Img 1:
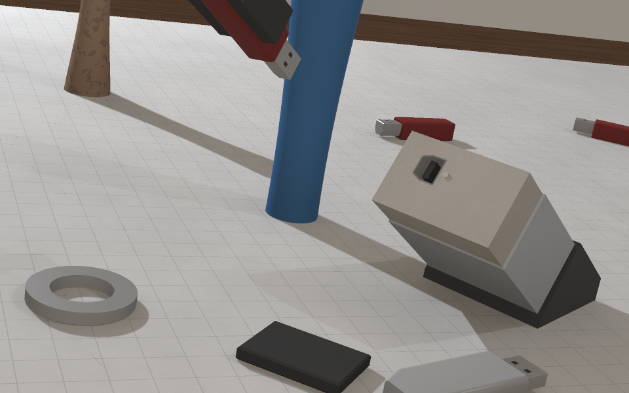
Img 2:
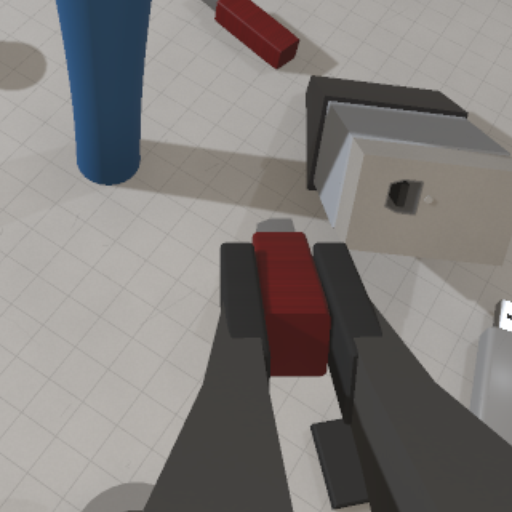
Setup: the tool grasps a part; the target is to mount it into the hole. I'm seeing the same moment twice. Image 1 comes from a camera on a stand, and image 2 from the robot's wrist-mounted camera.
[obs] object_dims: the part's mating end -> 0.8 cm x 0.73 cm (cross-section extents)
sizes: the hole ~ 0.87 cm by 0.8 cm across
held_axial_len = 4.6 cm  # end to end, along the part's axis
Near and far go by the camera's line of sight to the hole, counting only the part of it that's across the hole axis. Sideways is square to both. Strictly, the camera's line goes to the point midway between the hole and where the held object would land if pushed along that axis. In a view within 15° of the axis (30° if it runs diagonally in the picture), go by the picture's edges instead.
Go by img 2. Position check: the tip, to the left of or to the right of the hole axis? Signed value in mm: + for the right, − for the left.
-31

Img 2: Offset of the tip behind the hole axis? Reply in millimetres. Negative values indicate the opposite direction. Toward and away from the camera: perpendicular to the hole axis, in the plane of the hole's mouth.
-23

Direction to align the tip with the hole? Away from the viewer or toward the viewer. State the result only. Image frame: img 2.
away

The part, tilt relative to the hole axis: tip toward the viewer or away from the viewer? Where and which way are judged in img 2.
away

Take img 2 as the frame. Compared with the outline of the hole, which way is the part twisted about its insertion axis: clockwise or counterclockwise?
It's twisted counterclockwise.

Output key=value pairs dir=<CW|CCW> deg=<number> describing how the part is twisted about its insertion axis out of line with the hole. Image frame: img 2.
dir=CCW deg=7
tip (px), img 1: (286, 68)
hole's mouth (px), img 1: (428, 168)
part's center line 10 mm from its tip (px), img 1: (272, 49)
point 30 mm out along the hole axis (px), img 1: (394, 123)
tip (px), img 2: (273, 235)
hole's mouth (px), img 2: (403, 196)
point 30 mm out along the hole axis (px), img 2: (436, 242)
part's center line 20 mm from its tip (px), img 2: (281, 275)
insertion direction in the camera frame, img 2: [-0.02, -0.42, 0.91]
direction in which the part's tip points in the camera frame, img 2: [-0.01, -0.39, 0.92]
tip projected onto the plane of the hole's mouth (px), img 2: (260, 174)
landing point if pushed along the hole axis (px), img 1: (339, 129)

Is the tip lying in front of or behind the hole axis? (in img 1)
behind

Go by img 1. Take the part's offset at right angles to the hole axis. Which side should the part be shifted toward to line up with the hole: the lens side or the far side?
the lens side
